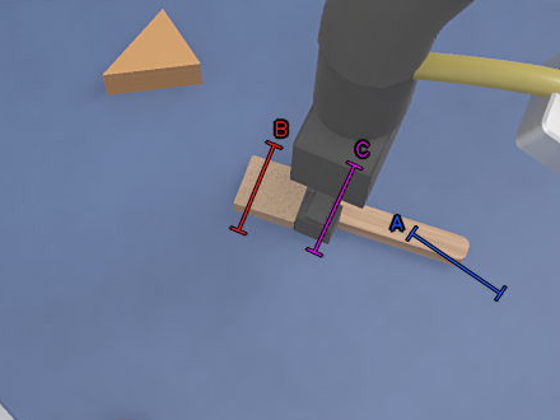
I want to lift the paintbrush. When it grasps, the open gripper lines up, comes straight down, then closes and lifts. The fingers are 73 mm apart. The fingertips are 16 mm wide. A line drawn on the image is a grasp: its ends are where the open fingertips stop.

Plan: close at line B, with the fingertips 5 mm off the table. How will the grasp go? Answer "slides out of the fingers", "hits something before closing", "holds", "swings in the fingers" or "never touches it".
holds
